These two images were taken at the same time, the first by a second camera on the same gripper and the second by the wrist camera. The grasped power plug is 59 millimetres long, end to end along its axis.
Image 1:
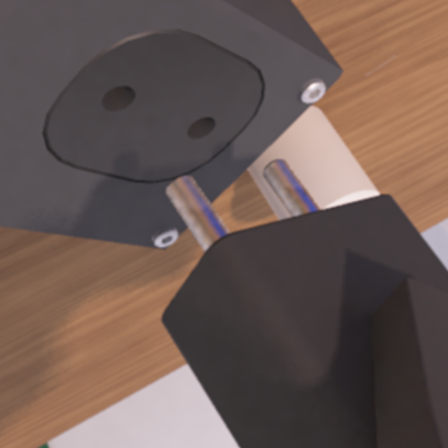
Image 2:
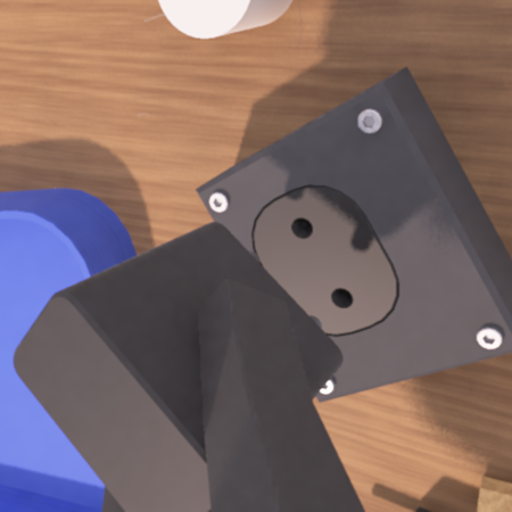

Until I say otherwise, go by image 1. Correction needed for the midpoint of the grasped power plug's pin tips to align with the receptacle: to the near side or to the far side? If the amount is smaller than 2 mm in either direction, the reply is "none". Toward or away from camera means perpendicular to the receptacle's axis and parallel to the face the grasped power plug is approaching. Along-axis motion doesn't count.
none

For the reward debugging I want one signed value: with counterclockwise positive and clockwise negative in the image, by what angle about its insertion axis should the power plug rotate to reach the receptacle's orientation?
-20°

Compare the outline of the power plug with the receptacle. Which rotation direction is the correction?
Clockwise

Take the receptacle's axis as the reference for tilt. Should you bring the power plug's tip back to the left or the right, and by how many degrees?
The right, 3°

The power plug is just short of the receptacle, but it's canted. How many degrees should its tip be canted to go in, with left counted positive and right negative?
-3°

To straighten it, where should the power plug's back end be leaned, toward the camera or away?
It should be leaned toward the camera.

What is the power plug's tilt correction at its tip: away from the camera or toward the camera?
The tip needs 6° away from the camera.

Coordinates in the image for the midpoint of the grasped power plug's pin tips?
[228, 173]

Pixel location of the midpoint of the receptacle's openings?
[162, 114]

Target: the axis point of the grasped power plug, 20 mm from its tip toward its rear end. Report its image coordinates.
[300, 278]

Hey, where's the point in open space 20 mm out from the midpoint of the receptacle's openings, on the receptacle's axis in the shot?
[218, 209]

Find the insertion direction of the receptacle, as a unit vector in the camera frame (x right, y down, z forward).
[-0.51, -0.76, 0.39]

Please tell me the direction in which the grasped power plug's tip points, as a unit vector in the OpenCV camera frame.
[-0.57, -0.77, 0.29]

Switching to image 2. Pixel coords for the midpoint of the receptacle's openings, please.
[322, 263]

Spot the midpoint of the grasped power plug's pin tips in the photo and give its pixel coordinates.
[282, 291]

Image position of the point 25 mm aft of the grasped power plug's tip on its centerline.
[225, 333]

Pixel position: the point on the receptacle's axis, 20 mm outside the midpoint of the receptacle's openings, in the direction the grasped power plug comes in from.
[292, 300]

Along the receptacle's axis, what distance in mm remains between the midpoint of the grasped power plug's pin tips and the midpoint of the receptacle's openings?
16 mm

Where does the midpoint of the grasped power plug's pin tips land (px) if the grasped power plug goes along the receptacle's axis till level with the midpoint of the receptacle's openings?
[306, 263]

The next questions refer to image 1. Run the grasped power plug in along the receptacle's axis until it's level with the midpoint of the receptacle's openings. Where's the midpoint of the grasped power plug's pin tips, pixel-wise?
[183, 101]

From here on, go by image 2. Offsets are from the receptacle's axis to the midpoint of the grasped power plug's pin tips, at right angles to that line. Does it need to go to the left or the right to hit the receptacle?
right

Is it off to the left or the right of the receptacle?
left
